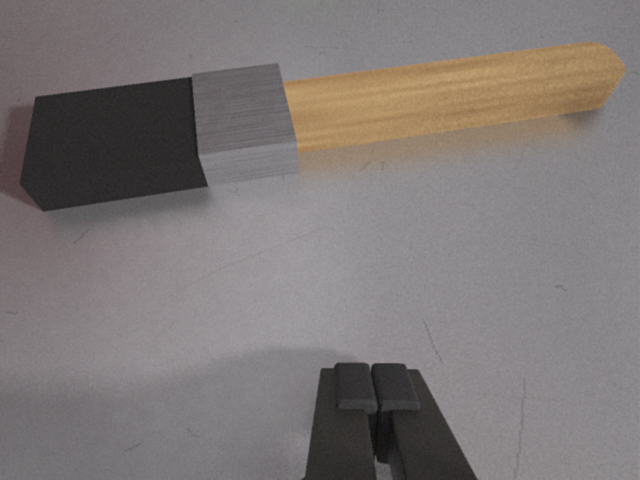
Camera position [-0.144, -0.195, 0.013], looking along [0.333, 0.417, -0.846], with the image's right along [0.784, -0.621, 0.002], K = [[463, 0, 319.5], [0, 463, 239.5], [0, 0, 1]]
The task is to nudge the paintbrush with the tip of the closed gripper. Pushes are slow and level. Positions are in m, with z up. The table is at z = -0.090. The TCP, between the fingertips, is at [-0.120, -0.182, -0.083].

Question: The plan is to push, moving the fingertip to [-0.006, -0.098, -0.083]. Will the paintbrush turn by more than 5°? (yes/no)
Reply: yes

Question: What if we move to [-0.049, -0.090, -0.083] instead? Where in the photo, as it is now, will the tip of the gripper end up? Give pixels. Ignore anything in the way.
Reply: [344, 40]

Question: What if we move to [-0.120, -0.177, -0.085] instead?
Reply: [351, 370]
